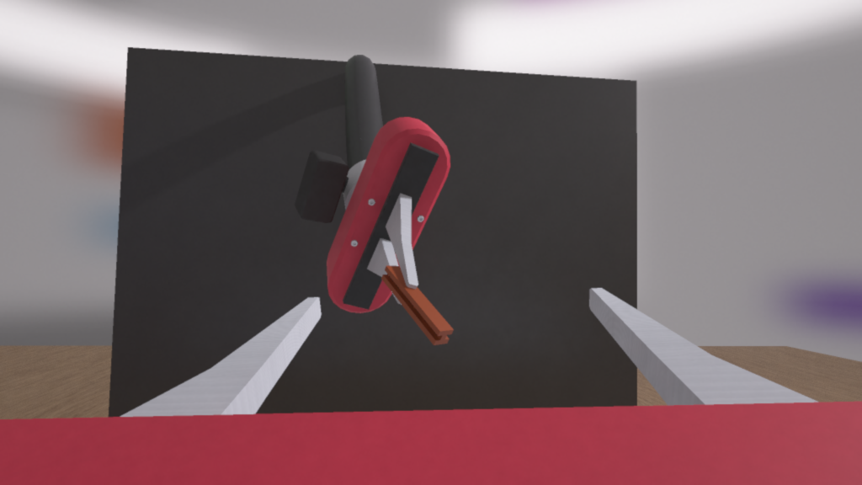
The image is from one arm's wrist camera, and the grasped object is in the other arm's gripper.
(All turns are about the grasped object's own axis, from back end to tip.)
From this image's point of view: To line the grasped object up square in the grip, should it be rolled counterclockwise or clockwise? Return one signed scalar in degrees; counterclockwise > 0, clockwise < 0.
-4

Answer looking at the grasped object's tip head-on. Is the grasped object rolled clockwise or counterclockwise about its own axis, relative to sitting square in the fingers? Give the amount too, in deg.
4° counterclockwise
